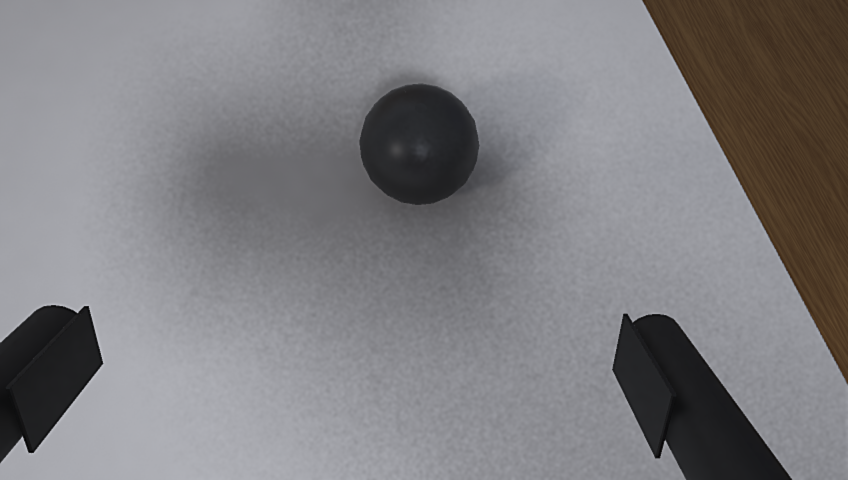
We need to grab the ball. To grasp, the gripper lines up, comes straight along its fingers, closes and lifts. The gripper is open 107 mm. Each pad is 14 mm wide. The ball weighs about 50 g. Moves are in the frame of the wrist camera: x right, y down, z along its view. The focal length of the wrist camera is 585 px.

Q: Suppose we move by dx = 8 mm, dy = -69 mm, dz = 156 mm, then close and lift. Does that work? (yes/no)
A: yes

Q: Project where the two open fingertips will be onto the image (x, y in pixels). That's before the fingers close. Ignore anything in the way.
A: (300, 134) and (526, 139)

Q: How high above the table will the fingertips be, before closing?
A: 21 mm

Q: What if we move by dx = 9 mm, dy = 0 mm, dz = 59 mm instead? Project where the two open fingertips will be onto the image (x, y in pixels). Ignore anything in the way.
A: (234, 303) and (583, 308)

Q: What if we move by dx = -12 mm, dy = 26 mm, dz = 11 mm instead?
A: (69, 444) and (549, 448)
